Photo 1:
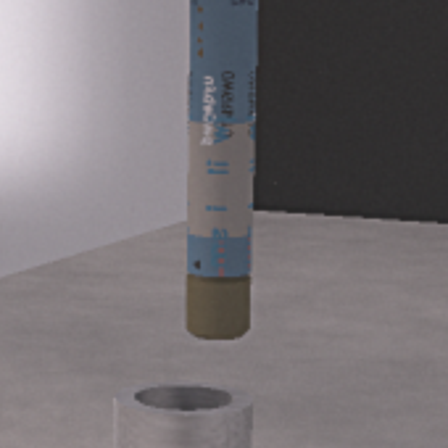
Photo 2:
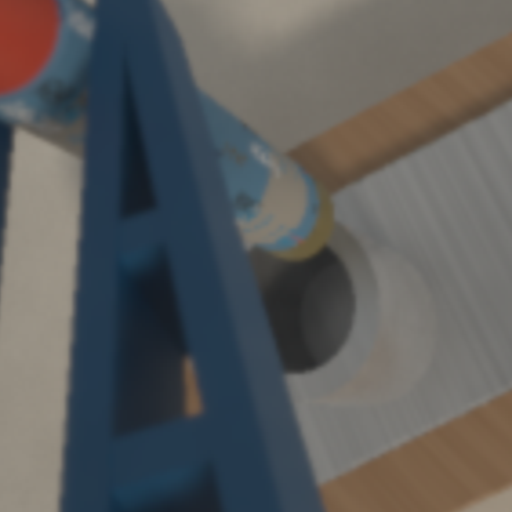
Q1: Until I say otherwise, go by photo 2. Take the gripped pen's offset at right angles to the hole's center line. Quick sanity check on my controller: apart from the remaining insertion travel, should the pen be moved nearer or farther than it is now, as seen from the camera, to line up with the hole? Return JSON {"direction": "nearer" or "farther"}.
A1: {"direction": "farther"}
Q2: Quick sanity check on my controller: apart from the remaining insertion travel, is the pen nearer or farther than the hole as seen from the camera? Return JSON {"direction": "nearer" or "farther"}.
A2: {"direction": "nearer"}
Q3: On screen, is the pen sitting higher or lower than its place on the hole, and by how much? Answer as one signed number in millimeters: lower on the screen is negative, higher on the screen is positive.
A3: +9.8 mm
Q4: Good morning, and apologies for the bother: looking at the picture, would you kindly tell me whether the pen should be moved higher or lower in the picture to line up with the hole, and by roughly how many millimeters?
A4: Lower, by 9.8 mm
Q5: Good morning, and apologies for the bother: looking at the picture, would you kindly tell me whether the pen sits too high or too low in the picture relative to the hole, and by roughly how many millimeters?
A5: Too high, by 9.8 mm
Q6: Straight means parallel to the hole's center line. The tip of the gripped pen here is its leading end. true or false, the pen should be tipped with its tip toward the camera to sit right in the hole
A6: true
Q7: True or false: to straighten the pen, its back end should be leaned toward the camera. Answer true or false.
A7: false
